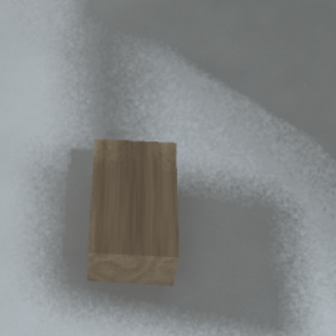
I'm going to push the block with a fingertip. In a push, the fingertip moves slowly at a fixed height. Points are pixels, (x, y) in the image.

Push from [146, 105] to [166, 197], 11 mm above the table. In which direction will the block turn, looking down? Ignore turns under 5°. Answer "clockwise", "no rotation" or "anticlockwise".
clockwise
